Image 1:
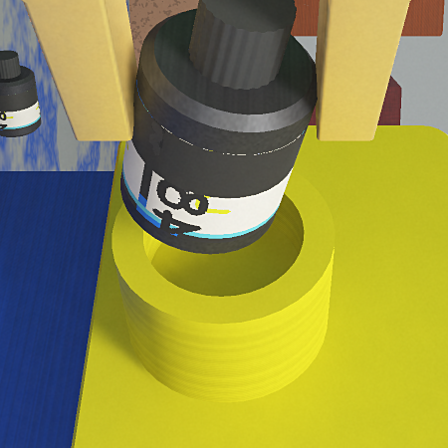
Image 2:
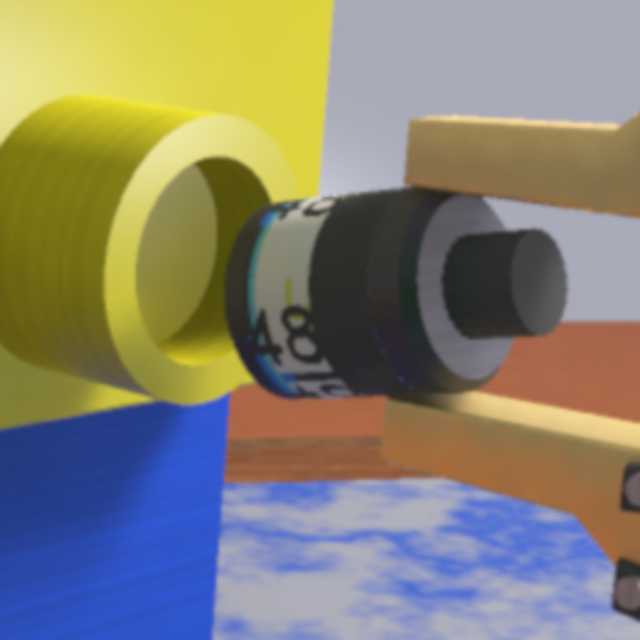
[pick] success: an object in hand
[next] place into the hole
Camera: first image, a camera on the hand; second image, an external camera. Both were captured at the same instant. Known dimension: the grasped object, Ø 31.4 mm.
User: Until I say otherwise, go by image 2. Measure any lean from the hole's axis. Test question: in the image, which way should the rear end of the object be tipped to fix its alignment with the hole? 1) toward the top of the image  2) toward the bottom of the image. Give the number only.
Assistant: 2

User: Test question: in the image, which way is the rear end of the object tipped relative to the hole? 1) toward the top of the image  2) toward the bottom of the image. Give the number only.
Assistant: 1

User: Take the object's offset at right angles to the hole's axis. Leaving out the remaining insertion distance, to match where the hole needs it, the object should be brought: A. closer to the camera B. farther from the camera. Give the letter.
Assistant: A

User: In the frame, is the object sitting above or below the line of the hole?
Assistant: Below

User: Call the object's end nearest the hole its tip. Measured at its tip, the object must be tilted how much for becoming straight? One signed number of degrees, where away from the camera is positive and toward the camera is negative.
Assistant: -2°

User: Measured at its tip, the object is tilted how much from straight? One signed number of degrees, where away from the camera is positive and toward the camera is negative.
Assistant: +2°

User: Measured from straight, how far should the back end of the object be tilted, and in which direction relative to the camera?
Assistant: 2°, away from the camera
